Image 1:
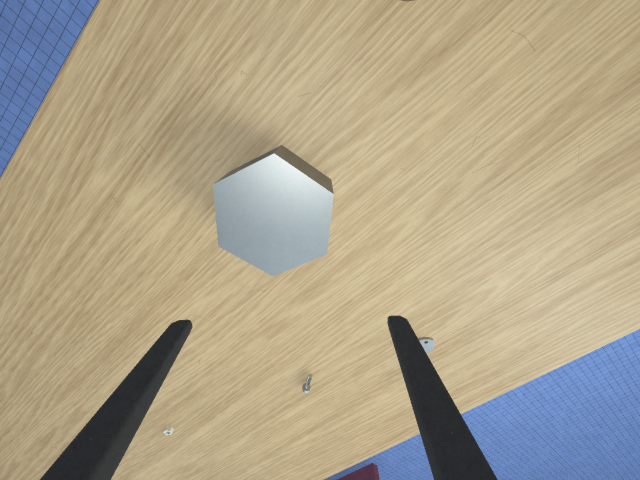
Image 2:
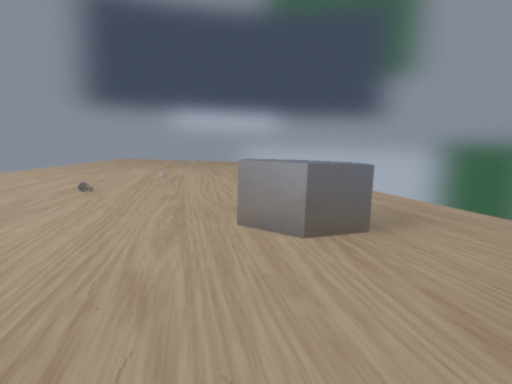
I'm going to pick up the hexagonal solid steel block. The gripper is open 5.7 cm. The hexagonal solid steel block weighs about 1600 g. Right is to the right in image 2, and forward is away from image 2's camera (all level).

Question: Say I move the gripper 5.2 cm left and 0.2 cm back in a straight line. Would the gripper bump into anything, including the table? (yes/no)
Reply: no
